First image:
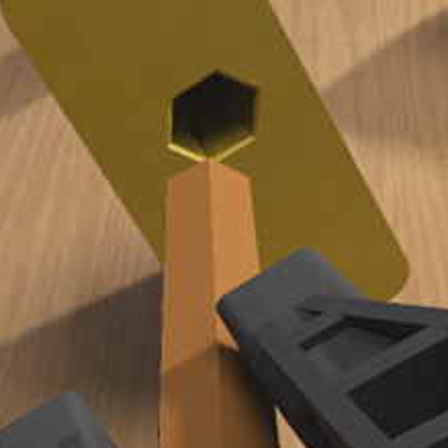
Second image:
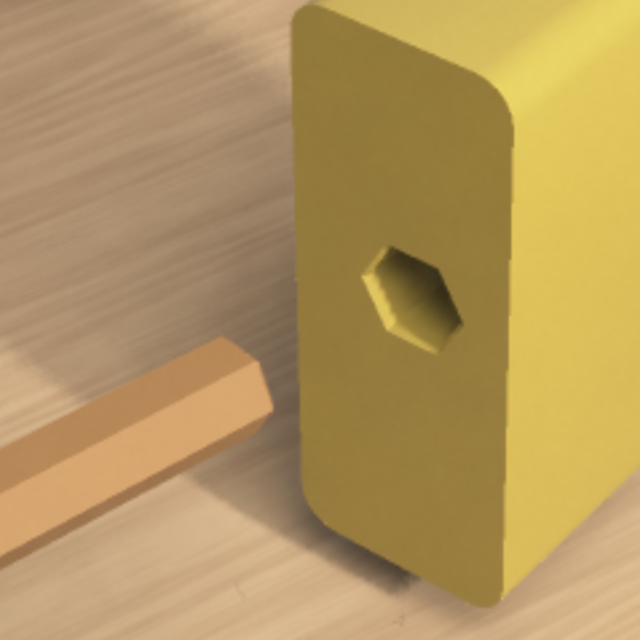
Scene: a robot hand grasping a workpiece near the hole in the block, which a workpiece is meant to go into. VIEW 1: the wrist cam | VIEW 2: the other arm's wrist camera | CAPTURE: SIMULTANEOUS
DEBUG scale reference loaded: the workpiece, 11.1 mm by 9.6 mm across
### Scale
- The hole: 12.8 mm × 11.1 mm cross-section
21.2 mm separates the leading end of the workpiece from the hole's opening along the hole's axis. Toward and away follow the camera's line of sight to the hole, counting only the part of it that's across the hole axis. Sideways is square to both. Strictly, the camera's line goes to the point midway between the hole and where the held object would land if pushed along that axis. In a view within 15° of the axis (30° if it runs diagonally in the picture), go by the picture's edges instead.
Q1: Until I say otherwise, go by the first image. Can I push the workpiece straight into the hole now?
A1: Not yet. Swing the workpiece's back end 10° to the right and 4° toward the top of the picture, pivoting on its tip. Move the workpiece 5 mm to the right and 4 mm toward the top of the picture. Then slide it straight in.
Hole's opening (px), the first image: (213, 118)
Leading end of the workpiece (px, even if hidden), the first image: (205, 197)
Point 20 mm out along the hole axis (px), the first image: (247, 165)
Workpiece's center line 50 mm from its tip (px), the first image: (214, 418)
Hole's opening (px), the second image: (412, 300)
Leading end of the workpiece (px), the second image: (243, 381)
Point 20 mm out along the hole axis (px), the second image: (295, 396)
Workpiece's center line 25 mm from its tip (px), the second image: (52, 482)
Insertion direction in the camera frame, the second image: [0.62, -0.46, 0.64]
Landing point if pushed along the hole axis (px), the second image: (368, 281)
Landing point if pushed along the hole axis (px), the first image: (174, 145)
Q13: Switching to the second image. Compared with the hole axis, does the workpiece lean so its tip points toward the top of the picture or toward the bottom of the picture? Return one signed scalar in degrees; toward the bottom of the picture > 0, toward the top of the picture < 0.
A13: 10
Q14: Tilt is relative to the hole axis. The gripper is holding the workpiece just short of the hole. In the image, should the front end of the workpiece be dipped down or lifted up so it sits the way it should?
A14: up
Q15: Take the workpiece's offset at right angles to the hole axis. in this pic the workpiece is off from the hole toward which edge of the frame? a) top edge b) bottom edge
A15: a
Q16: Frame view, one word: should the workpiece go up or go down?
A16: down
